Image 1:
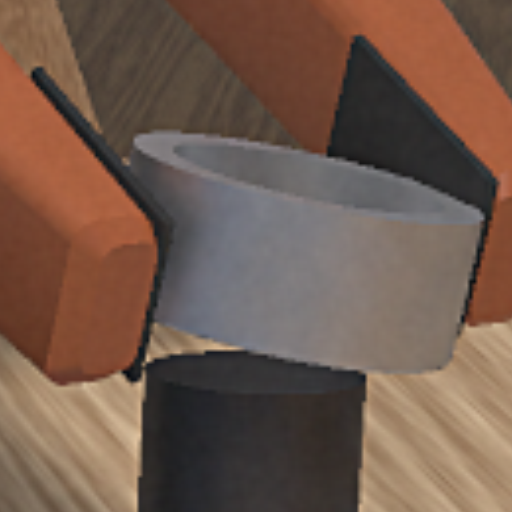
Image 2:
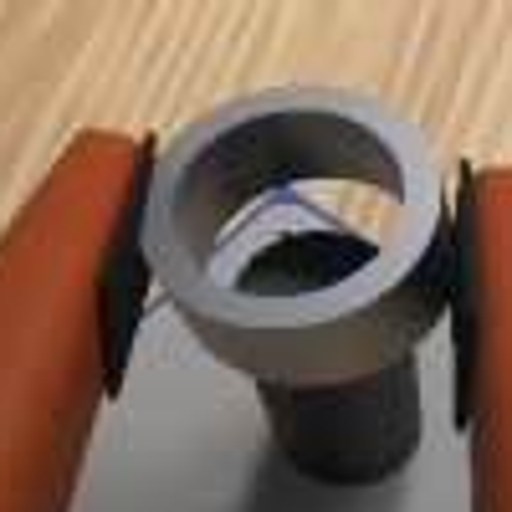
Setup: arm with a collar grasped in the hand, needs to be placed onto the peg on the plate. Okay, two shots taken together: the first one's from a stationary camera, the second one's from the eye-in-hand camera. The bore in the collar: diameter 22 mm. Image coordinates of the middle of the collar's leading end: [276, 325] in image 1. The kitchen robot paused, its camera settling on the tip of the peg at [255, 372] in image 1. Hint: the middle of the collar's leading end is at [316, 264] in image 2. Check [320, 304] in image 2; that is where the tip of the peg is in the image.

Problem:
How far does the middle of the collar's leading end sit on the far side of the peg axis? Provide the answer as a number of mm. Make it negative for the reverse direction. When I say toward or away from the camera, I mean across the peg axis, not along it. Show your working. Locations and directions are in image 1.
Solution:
Image 1: leading end at [276, 325], peg at [255, 372]
Image 2: leading end at [316, 264], peg at [320, 304]
Let g be the gap along the axis, d the offset away from image 1's camera, and s the offset to the right in image 1
s ≈ 1.4 mm
In image 1 it looks 3.8 mm out along the axis: 0.98 g + 0.19 d = 3.8
In image 2 it looks 4.1 mm out along the axis: 0.43 g - 0.63 d + 0.65 s = 4.1
Solving: g = 4.3 mm, d = -2.1 mm
Answer: -2.1

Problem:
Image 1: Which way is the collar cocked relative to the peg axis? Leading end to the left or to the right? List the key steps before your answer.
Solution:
Leading end at [276, 325]
10 mm back along its center line: [303, 205]
If it were straight, that would be at [283, 203]
The difference has a component of 20.1 px to the right
At about 12.6 px/mm, that's 20.1 / 12.6 = 1.6 mm
Its tail end leans asin(1.6 / 10) = 9° that way, so its leading end points to the left
Answer: Left

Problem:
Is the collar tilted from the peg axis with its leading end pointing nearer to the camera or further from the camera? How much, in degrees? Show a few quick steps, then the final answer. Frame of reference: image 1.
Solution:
If it were straight, the collar would be seen about 79° from end-on
It's seen about 80° from end-on
Its tail end leans 80 - 79 = 1° further from the camera, so its leading end points nearer to the camera
Answer: 1 degree nearer

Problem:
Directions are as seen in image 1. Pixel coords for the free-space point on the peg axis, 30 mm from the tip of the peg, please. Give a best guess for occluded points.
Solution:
[275, 5]

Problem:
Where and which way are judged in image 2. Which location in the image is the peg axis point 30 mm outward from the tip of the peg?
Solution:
[288, 158]

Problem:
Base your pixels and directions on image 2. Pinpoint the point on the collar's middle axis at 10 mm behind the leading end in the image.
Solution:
[292, 212]

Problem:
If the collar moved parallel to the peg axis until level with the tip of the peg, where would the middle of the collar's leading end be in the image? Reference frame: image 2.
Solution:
[320, 282]

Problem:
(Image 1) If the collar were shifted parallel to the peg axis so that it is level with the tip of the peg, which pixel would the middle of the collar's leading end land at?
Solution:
[273, 378]
